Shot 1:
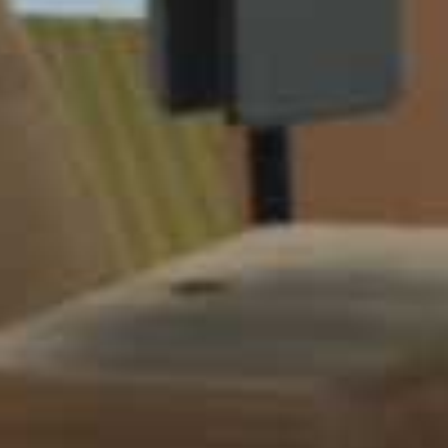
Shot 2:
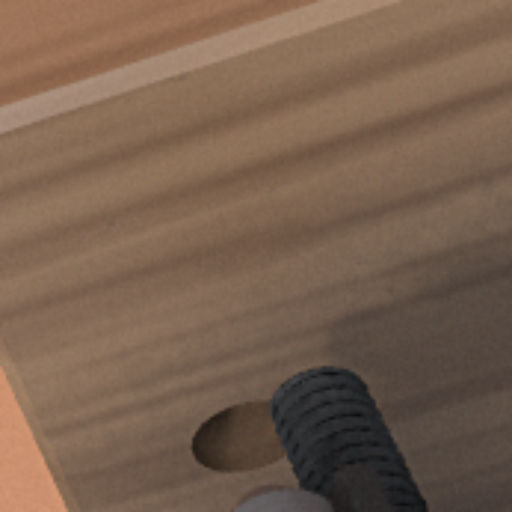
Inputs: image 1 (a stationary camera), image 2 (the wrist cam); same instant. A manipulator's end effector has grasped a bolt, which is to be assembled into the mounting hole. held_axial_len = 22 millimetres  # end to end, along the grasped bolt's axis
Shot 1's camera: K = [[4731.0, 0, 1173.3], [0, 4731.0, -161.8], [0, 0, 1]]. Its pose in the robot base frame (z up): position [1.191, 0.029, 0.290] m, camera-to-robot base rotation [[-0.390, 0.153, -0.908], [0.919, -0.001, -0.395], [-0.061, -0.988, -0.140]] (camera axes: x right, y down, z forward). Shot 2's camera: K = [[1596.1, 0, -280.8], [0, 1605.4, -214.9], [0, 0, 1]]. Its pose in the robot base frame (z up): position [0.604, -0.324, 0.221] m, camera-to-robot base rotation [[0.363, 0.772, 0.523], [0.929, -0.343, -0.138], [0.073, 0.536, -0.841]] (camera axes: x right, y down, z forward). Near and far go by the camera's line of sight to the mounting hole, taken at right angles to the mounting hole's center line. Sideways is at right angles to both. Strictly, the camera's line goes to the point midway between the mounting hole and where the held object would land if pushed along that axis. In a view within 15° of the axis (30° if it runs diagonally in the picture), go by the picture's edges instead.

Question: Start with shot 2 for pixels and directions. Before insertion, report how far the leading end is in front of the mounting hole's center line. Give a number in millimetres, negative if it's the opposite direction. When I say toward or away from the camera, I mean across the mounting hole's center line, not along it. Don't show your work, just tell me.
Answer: 10.6
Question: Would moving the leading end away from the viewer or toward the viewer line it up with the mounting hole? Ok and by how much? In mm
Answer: away, 10.6 mm
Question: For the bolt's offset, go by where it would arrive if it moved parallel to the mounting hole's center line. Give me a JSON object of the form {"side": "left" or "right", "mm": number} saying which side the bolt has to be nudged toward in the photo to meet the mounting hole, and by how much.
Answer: {"side": "left", "mm": 4.8}
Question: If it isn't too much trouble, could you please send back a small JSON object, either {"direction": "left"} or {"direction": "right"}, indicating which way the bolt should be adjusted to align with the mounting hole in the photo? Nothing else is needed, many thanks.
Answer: {"direction": "left"}
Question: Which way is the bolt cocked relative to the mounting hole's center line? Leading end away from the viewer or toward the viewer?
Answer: away
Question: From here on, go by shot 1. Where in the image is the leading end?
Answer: (272, 223)
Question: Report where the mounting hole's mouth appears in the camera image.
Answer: (199, 286)
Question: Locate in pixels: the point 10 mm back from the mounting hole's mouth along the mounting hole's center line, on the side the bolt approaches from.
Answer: (192, 209)
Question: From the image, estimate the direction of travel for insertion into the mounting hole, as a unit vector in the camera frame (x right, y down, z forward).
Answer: [0.06, 0.99, 0.14]
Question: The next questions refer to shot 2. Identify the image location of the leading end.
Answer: (316, 398)
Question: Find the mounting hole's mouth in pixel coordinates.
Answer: (247, 437)
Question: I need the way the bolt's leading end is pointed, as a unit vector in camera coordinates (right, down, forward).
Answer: [-0.06, -0.49, 0.87]
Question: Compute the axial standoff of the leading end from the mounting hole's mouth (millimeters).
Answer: 5.7 mm
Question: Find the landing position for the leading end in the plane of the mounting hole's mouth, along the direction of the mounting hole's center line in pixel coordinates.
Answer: (281, 319)
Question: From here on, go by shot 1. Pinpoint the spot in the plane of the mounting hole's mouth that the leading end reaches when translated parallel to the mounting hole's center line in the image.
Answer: (276, 267)
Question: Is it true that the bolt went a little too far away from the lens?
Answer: Yes
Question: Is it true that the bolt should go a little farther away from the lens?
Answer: No
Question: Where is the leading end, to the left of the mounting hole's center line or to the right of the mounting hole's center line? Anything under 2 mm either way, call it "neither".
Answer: right
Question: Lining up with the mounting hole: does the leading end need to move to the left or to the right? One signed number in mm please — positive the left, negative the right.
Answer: 9.7
